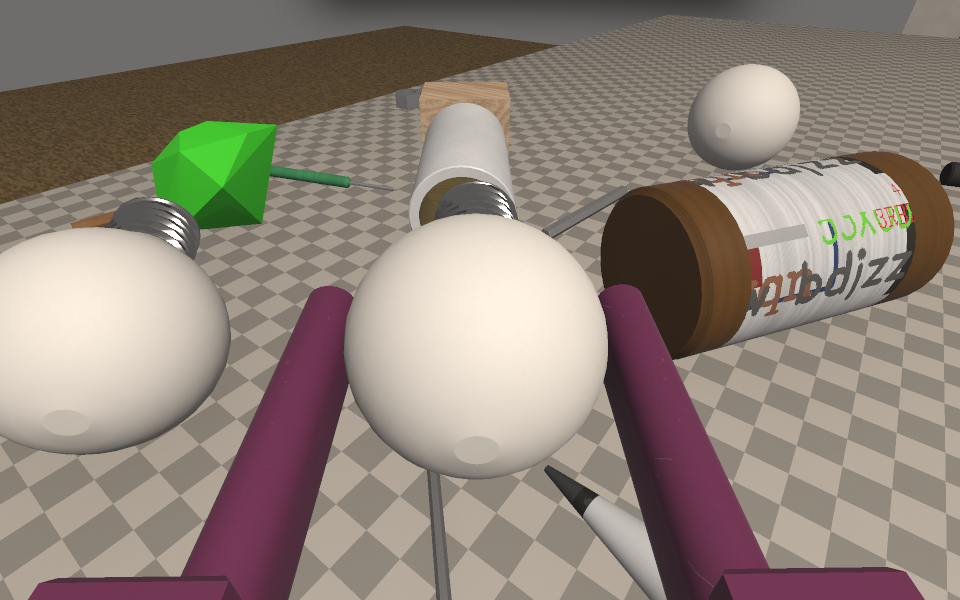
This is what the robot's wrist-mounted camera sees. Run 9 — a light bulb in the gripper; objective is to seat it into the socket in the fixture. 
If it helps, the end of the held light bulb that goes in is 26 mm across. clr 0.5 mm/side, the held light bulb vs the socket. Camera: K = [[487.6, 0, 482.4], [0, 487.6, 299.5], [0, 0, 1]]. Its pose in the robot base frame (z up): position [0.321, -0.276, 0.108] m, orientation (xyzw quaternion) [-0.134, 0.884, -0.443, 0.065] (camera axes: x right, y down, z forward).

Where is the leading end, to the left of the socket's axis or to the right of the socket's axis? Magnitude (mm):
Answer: 4.1 mm right
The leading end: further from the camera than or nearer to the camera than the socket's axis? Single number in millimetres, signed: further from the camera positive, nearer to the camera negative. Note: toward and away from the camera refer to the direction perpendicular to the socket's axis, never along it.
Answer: -0.3
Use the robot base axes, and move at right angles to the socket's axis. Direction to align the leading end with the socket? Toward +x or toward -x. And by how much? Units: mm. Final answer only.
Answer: 3.9 mm +x
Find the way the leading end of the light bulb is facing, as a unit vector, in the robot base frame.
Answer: [0.31, -0.95, 0.00]
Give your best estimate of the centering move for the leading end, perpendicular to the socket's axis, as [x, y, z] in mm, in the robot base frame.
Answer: [3.9, 1.3, -0.2]
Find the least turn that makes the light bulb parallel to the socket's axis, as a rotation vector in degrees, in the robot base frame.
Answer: [0, 0, 0]
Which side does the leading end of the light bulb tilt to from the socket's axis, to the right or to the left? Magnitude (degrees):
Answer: 0°
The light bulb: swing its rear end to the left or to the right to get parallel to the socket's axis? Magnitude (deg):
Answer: 0°
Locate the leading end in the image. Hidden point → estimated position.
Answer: (475, 217)
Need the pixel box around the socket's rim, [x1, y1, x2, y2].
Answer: [419, 177, 505, 254]
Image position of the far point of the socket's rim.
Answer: (462, 255)
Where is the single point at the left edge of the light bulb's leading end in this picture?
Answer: (437, 216)
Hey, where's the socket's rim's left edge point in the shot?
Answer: (419, 217)
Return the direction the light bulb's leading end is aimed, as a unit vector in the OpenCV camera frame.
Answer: [-0.01, -0.60, 0.80]
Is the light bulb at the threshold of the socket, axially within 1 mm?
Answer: yes
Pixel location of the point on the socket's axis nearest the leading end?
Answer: (462, 218)
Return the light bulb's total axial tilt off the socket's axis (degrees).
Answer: 0
